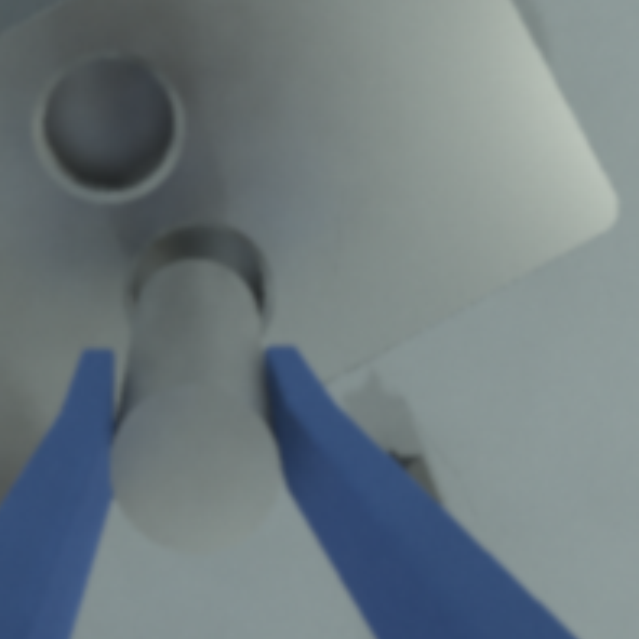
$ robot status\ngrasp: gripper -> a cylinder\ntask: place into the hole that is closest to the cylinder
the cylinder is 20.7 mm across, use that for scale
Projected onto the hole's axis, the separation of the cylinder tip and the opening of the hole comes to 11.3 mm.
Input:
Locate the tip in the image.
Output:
(196, 320)
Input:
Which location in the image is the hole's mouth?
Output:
(199, 295)
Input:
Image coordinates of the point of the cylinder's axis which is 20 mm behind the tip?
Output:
(195, 370)
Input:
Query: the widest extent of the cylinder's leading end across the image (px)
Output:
126 px
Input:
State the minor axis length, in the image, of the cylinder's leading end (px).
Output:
122 px
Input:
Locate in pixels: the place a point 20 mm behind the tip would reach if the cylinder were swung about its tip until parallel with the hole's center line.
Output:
(205, 366)
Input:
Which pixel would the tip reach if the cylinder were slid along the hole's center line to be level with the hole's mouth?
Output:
(191, 299)
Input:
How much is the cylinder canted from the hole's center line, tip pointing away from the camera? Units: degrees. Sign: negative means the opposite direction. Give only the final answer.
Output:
-1
